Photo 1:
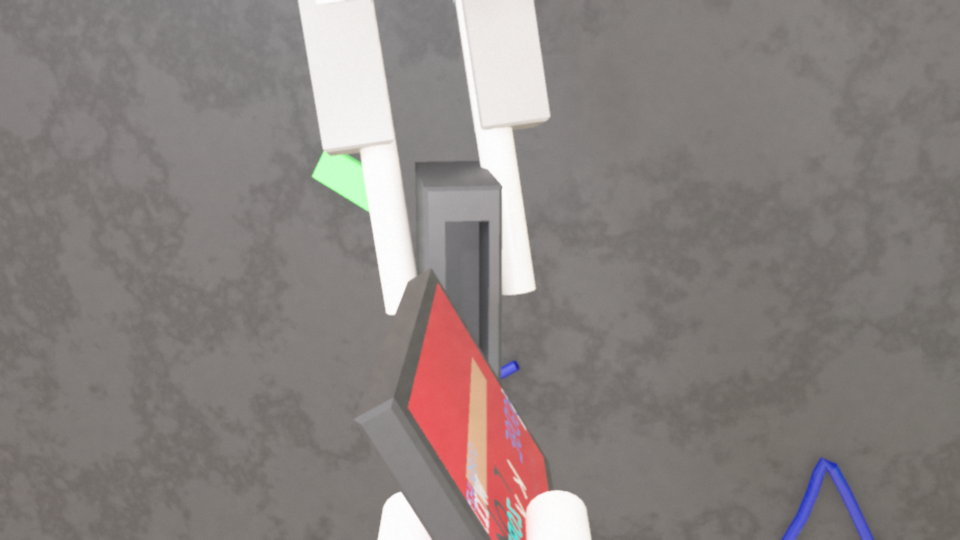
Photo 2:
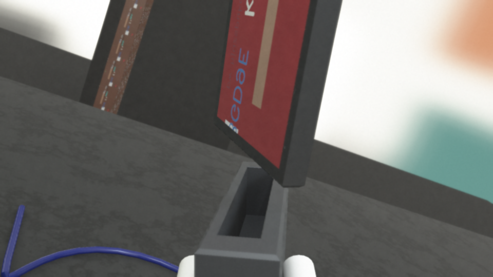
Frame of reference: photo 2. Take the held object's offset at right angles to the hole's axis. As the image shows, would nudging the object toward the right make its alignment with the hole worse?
No
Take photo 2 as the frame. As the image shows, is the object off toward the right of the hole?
No
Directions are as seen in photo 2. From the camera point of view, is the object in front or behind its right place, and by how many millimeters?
Behind, 5.0 mm
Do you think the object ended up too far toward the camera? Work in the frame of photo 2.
No
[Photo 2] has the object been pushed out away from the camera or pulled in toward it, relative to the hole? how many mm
pushed out away from the camera, 5.0 mm
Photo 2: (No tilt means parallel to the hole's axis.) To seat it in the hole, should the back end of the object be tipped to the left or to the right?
left
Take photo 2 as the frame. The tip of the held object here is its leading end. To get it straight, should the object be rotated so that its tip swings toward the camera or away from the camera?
Toward the camera
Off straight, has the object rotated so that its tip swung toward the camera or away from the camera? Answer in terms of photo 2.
Away from the camera
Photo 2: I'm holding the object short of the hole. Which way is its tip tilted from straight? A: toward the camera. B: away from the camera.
B
